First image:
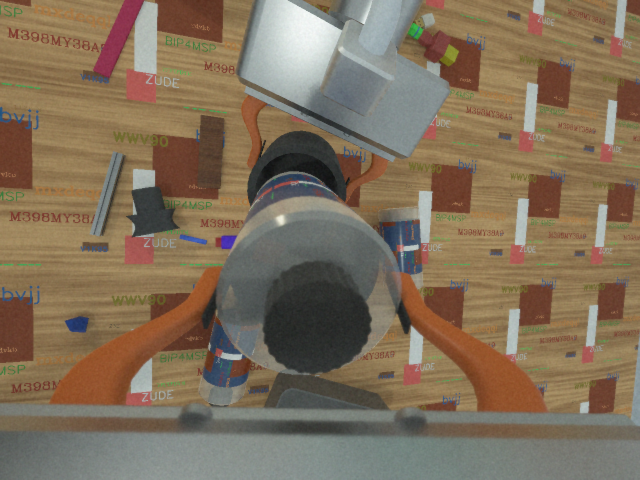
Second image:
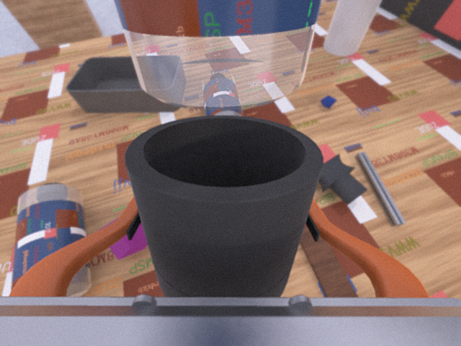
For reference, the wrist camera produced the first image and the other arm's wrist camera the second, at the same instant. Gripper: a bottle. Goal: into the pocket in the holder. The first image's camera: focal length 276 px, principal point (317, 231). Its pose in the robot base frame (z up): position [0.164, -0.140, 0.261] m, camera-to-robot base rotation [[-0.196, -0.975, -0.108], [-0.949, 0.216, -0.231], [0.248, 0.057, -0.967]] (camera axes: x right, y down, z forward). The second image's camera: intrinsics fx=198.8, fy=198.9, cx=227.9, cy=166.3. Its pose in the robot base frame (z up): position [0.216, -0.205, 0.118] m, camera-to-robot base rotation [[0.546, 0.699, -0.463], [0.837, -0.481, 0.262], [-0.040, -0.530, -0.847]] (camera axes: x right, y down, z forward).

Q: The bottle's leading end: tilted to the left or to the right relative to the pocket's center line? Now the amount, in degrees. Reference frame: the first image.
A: left, 4.9°

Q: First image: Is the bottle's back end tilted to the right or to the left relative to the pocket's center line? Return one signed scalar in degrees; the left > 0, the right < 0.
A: -4.9

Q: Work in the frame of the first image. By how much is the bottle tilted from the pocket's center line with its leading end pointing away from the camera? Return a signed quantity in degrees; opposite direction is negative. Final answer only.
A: 10.8

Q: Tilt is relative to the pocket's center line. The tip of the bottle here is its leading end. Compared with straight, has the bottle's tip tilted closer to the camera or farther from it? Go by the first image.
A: Farther from the camera.

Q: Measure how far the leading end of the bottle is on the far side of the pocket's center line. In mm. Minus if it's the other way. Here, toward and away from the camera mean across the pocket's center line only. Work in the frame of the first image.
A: 4.3
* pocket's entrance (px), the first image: (296, 195)
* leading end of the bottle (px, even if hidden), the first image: (294, 212)
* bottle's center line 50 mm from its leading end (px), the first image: (299, 235)
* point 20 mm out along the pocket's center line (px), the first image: (295, 205)
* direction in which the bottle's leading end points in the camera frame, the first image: [-0.12, -0.30, 0.95]
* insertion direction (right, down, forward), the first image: [-0.01, -0.46, 0.89]
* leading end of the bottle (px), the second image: (222, 77)
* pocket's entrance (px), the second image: (225, 141)
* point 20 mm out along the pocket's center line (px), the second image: (226, 89)
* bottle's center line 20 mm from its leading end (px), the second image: (219, 7)
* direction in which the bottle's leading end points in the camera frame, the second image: [0.02, 0.74, 0.67]
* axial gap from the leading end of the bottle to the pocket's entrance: 23.3 mm
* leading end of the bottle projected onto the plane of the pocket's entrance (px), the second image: (221, 137)
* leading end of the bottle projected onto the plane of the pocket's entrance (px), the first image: (296, 200)
